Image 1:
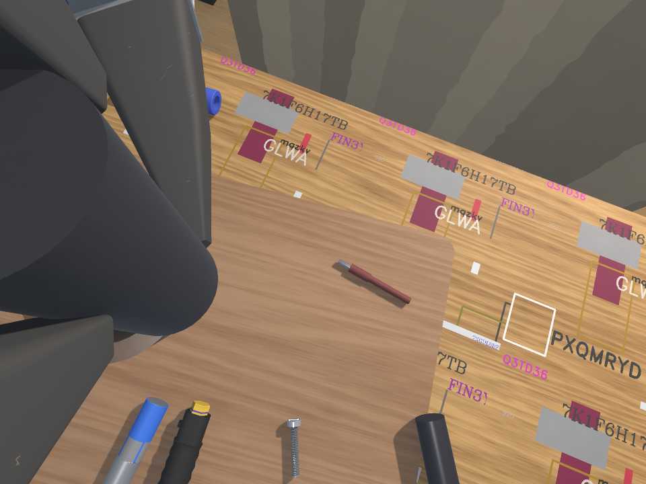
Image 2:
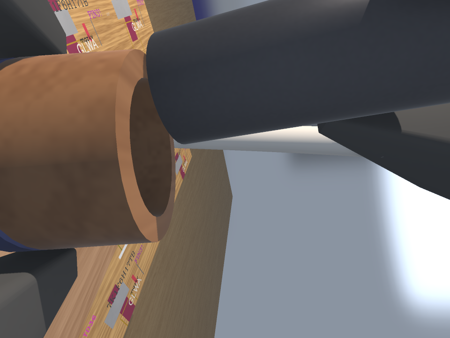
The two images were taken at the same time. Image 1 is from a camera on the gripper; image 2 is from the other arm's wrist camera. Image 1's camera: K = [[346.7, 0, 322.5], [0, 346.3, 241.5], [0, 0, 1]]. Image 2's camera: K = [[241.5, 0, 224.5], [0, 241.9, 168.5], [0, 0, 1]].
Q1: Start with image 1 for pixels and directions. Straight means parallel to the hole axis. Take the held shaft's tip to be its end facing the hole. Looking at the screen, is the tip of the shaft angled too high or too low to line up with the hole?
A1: Too low
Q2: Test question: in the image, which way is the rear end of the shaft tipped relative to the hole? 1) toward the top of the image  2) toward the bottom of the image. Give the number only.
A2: 1
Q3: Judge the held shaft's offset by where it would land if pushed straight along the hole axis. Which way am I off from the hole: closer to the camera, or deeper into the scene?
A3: Closer to the camera.
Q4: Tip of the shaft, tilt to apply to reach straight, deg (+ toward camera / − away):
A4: -3°
